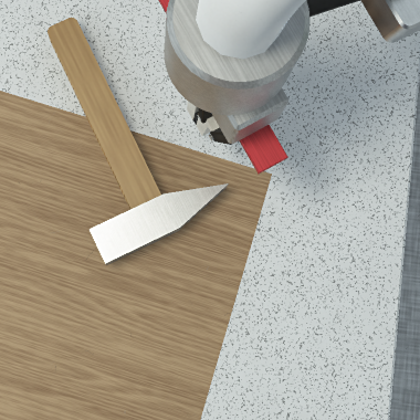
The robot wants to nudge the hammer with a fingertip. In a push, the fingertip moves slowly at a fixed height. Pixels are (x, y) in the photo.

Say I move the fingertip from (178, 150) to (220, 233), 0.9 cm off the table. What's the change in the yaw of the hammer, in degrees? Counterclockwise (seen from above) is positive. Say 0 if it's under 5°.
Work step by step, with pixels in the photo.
In the photo, it goes mostly down.
The center of mass is at (146, 213).
The push's line passes right of the center of mass.
Pushing down, right of the center of mass, turns it clockwise.
Answer: -40
